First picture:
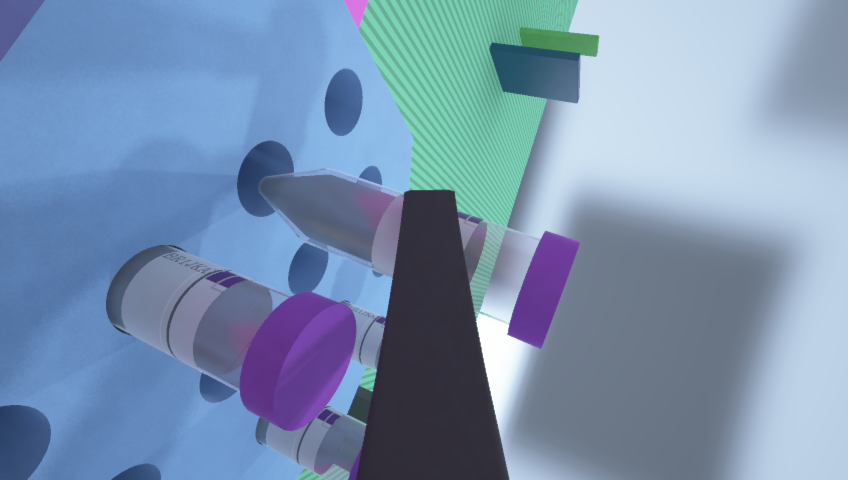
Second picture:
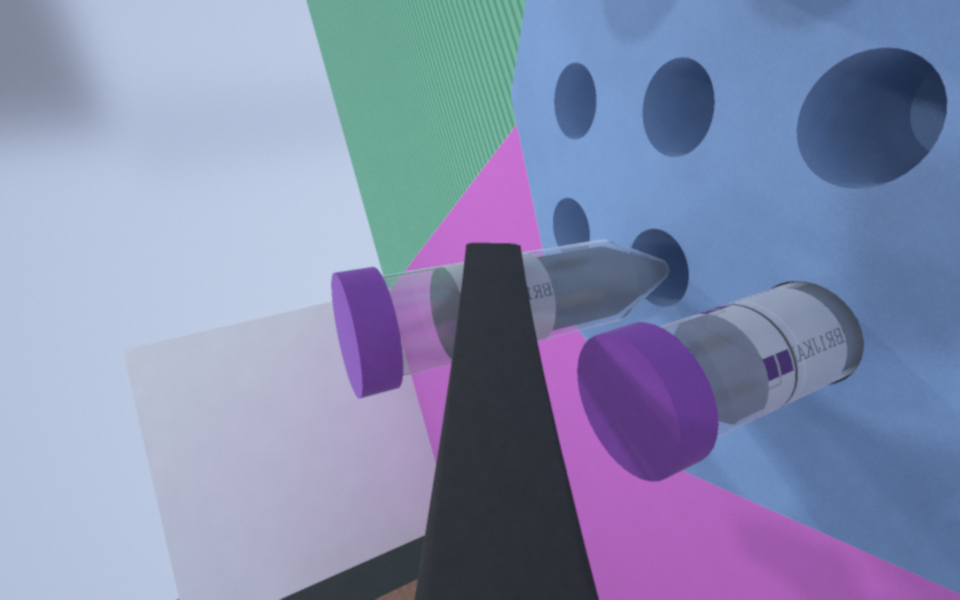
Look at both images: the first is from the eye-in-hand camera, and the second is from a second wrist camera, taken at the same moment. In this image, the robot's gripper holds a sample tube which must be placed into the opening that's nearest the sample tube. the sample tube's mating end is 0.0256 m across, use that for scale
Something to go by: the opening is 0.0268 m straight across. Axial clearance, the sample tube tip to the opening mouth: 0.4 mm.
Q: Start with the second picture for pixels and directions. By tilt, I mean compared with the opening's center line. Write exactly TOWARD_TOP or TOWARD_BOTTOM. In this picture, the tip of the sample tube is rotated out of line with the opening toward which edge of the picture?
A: TOWARD_BOTTOM
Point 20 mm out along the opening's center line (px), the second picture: (608, 281)
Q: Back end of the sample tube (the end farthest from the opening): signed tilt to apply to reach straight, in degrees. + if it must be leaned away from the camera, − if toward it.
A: 2.8°
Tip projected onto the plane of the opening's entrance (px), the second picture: (662, 269)
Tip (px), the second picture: (661, 269)
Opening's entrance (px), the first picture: (267, 179)
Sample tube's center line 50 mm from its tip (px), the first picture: (391, 232)
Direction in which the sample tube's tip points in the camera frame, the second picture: [0.89, -0.18, 0.41]
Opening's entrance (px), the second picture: (657, 268)
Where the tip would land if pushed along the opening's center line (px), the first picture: (263, 185)
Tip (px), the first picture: (264, 185)
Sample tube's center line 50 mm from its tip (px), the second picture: (532, 296)
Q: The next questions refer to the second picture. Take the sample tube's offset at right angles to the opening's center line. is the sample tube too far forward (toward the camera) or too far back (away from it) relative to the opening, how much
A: too far forward, 2.4 mm
